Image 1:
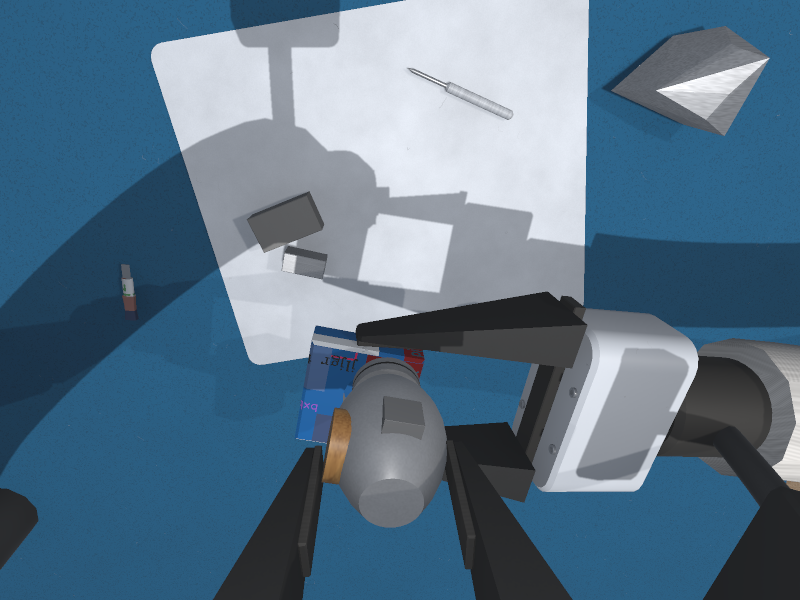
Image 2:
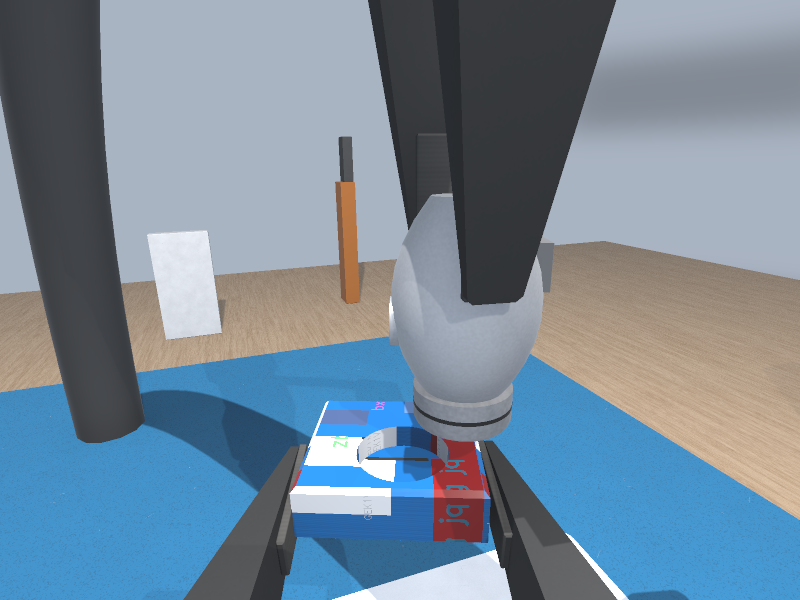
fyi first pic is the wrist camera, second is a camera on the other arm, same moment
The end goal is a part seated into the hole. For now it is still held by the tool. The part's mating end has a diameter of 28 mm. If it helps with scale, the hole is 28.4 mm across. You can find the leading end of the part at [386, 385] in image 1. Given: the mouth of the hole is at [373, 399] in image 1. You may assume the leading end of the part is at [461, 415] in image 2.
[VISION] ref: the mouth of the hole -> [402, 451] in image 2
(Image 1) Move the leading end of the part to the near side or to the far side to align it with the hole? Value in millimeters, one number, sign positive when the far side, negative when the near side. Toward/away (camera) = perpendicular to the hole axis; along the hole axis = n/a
16
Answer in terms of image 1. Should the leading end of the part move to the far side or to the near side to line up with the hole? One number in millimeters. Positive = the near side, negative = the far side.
-16
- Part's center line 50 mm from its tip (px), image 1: [390, 472]
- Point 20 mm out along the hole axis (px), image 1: [373, 427]
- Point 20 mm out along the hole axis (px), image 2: [402, 392]
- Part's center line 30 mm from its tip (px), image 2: [464, 317]
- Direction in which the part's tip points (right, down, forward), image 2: [0.01, 0.96, 0.29]
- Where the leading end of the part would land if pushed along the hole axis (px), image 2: [460, 455]
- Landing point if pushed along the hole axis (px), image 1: [385, 368]
